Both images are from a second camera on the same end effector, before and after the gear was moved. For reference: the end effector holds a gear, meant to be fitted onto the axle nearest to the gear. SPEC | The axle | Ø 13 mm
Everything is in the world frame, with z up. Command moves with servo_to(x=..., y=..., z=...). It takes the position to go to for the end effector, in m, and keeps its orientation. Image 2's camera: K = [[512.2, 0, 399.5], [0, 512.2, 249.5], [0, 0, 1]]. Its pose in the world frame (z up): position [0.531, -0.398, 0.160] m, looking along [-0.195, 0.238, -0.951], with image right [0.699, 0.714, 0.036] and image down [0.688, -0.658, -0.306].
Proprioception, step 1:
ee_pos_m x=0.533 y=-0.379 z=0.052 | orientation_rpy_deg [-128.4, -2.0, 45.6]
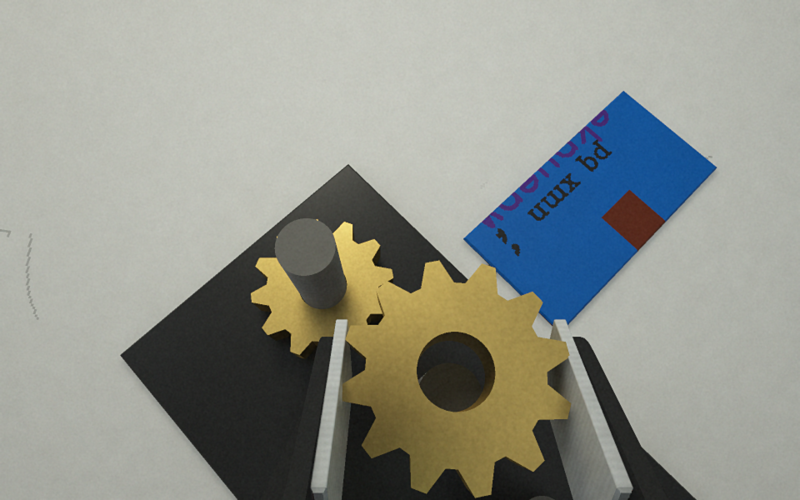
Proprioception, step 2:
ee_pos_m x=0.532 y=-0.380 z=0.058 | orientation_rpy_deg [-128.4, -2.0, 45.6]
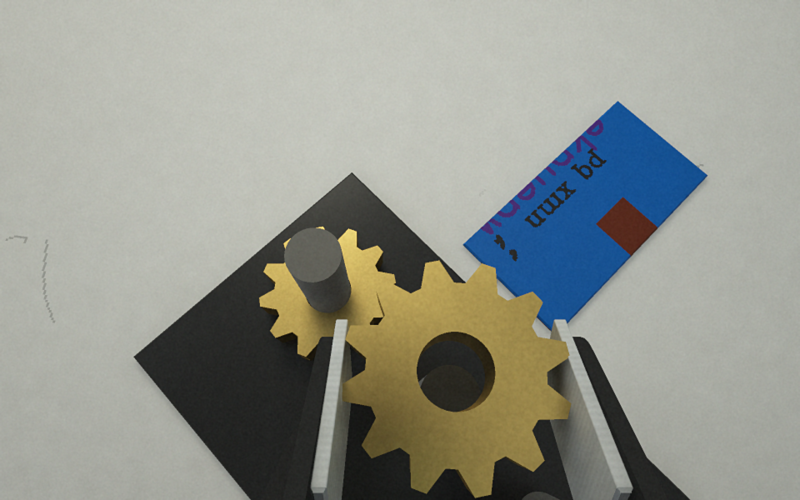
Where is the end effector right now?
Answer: x=0.532 y=-0.380 z=0.058
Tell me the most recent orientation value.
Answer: [-128.4, -2.0, 45.6]
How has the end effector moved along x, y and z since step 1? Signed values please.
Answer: x=-0.001 y=-0.001 z=0.006
